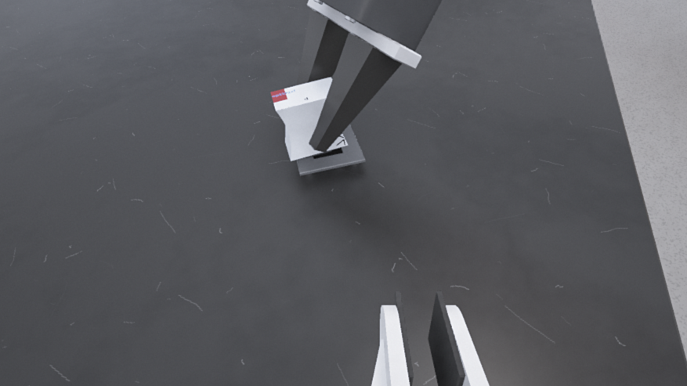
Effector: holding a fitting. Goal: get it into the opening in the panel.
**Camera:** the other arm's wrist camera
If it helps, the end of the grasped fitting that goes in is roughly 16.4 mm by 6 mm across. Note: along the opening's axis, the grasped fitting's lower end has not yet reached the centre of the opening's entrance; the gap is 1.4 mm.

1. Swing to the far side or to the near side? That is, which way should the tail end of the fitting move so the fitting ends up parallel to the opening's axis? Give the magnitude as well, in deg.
near side, 1°
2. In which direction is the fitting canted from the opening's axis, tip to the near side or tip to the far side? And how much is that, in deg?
near side, 1°
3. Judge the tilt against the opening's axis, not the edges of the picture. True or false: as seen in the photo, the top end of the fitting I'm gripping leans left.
True
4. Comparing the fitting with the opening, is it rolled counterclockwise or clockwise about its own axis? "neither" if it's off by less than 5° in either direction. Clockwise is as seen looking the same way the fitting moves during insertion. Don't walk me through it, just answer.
neither
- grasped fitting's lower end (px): (317, 151)
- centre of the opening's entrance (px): (327, 152)
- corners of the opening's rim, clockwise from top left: (311, 151), (340, 145), (342, 152), (314, 158)
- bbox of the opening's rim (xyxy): [311, 145, 342, 158]
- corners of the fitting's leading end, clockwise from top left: (304, 152), (329, 145), (331, 151), (306, 158)
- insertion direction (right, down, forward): [0.06, 0.70, 0.71]
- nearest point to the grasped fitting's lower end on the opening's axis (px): (327, 150)
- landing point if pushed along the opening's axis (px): (318, 153)
